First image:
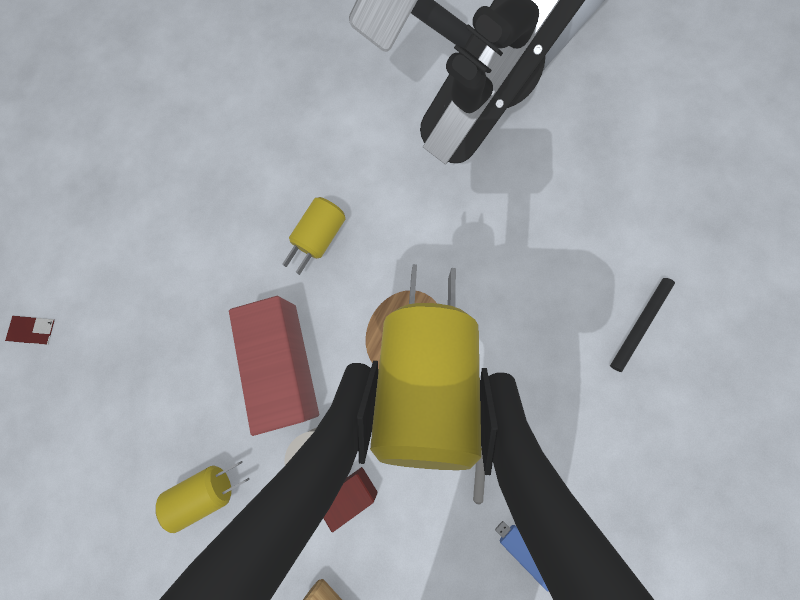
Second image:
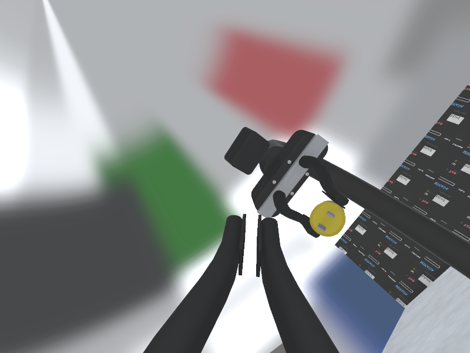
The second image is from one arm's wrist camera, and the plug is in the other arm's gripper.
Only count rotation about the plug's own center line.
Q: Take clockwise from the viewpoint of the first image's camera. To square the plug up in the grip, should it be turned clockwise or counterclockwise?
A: Counterclockwise
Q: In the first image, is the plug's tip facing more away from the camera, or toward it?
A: Away
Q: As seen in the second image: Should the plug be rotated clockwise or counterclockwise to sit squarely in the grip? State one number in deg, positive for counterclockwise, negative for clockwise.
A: -6
